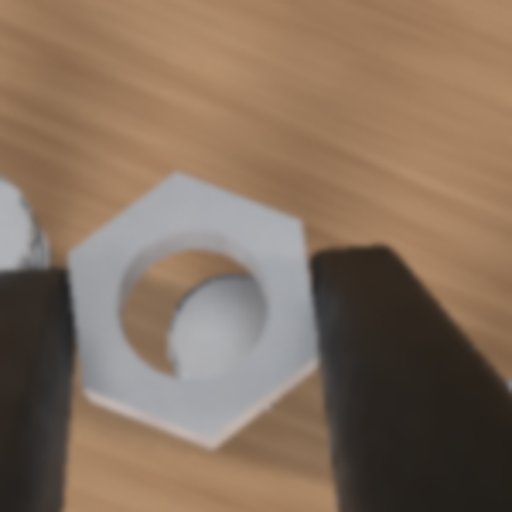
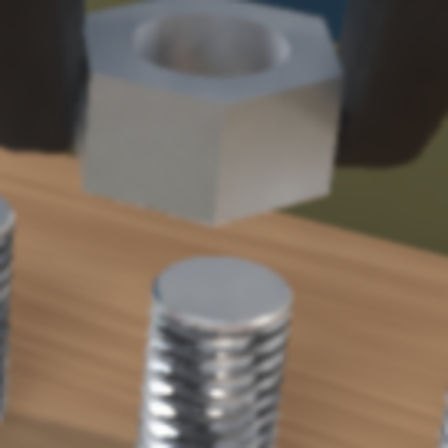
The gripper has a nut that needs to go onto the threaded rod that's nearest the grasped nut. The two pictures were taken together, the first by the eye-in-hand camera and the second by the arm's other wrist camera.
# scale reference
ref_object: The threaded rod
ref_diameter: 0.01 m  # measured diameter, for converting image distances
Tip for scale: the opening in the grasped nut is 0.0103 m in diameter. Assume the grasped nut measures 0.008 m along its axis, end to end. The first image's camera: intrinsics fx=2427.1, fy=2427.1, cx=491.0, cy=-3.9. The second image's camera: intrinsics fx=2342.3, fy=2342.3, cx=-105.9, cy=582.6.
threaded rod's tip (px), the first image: (233, 337)
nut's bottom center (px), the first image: (196, 320)
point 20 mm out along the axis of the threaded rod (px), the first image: (231, 304)
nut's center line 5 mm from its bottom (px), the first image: (194, 310)
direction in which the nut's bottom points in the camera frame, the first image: [-0.09, 0.26, 0.96]
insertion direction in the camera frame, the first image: [-0.09, 0.24, 0.97]
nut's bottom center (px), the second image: (197, 165)
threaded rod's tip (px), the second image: (222, 288)
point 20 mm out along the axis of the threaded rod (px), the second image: (253, 13)
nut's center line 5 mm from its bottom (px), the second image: (204, 95)
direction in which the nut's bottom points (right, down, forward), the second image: [-0.01, 0.81, 0.58]
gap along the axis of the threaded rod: 9.0 mm
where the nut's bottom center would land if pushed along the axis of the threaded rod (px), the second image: (185, 283)
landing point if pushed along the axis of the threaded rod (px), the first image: (199, 334)
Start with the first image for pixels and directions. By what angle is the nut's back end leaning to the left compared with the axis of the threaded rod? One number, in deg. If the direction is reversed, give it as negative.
0.2
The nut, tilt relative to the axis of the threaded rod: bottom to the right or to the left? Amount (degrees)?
0.2° right
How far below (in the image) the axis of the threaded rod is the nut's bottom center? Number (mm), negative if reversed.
-0.2
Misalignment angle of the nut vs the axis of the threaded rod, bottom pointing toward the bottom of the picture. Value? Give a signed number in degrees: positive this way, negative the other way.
1.2
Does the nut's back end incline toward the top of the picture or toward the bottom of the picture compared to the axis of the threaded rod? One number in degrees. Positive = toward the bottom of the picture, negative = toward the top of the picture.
-1.2
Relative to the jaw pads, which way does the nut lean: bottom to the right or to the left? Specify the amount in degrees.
0.1° right
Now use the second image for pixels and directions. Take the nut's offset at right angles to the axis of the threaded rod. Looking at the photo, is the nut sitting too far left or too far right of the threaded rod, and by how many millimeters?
Too far left, 2.6 mm
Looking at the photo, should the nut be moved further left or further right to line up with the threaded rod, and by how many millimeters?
Further right, 2.6 mm
